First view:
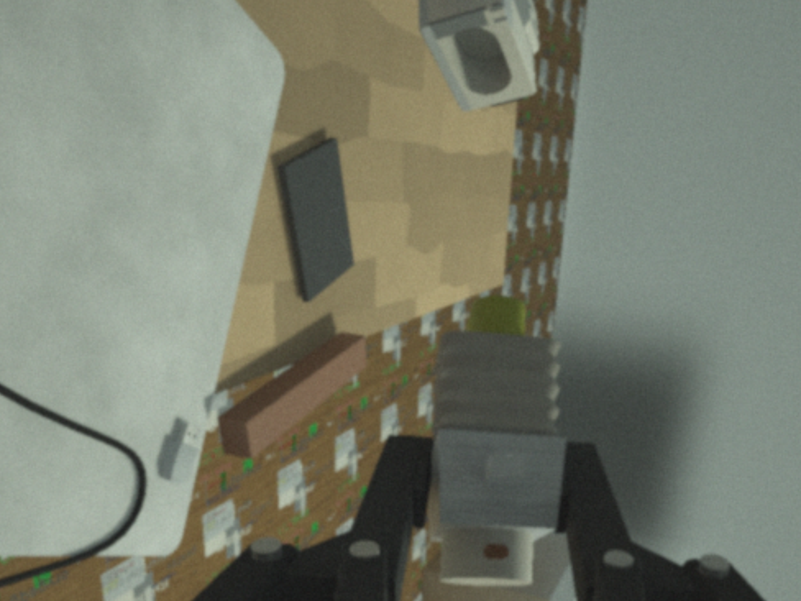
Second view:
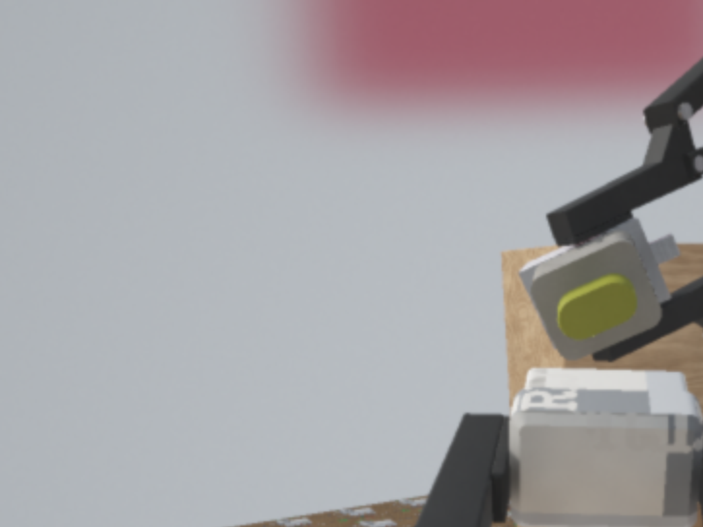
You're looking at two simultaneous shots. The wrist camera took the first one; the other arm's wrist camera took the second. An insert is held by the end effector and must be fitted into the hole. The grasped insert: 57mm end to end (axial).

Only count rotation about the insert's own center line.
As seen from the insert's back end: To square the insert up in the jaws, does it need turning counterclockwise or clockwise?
counterclockwise
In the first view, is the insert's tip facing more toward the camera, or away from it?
away
